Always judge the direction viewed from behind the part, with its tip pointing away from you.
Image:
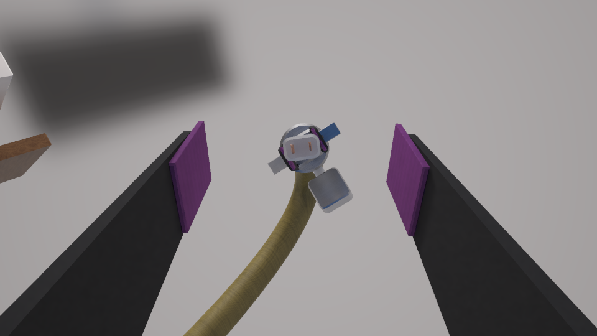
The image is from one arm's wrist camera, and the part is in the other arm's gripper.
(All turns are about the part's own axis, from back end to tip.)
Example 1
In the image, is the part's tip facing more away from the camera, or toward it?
Toward
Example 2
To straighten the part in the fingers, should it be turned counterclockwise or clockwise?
Clockwise
